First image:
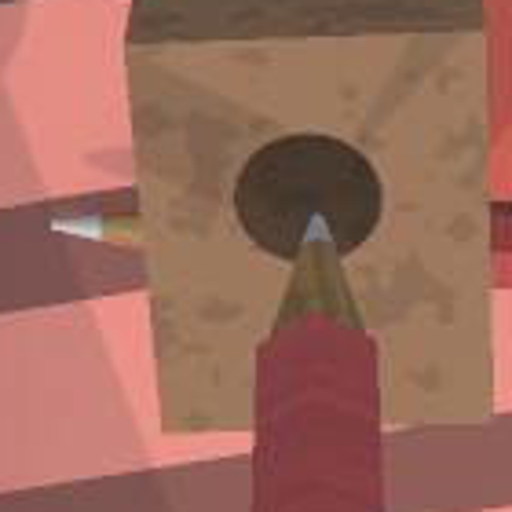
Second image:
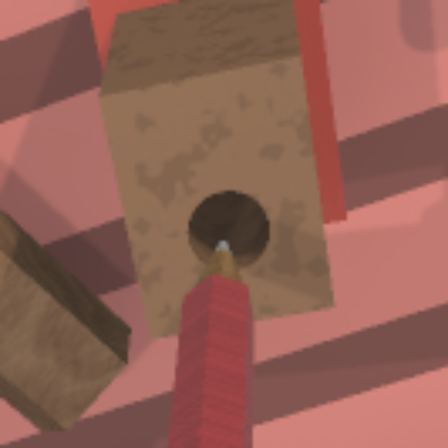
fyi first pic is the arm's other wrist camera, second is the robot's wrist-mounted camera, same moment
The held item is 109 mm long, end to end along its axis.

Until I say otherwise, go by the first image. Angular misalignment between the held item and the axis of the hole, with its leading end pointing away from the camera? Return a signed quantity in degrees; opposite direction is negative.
1
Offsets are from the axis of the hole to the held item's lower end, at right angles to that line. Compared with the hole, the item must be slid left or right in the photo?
Left
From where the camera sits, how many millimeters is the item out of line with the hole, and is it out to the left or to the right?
1 mm, to the right
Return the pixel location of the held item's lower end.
(317, 219)
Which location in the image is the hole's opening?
(308, 199)
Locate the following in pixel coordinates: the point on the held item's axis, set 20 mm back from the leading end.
(318, 380)
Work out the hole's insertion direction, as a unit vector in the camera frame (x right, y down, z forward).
[0.01, -0.52, 0.85]
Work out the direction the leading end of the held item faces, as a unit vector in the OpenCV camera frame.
[-0.02, -0.52, 0.86]
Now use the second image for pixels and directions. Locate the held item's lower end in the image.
(223, 243)
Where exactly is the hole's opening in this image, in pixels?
(228, 231)
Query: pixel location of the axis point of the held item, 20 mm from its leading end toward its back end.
(218, 312)
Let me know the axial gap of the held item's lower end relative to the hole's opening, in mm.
3 mm
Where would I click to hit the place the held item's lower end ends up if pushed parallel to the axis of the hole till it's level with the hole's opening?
(223, 234)
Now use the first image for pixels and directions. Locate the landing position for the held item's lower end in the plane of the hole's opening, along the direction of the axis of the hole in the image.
(318, 197)
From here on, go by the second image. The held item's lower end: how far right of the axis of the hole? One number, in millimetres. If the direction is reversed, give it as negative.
-1
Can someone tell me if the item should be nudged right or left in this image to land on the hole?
It should be nudged right.
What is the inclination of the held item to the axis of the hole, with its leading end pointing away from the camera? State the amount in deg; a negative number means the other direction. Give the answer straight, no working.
-1
